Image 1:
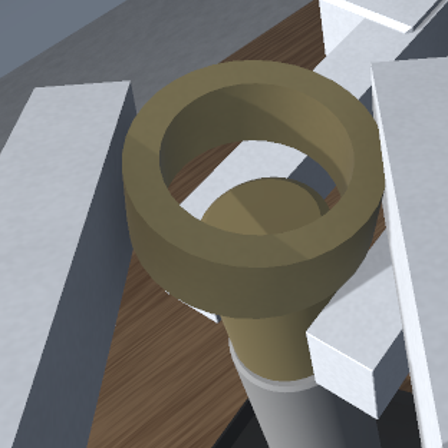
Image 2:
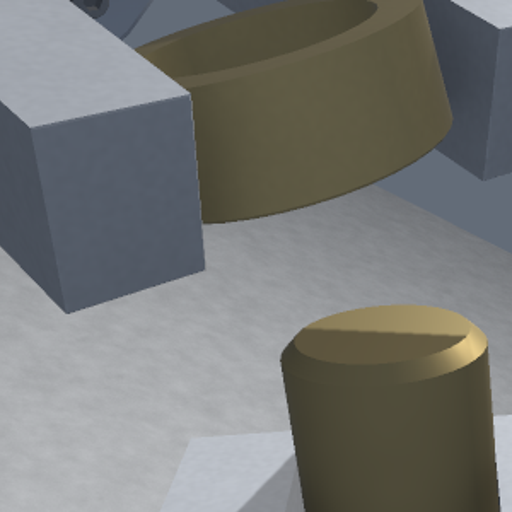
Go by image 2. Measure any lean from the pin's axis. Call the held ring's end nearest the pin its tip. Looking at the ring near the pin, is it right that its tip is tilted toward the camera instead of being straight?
No
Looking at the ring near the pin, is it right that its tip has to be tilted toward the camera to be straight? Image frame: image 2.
Yes
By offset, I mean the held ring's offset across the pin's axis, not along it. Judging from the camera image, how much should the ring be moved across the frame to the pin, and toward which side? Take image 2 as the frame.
5 mm toward the right
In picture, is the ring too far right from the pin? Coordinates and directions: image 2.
No
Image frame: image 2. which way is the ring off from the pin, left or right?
left
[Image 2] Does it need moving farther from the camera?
No.
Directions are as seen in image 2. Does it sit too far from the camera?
Yes.
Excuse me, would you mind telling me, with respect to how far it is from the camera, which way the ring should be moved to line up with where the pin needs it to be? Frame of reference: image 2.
Nearer the camera
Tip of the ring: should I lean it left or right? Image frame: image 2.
Left.
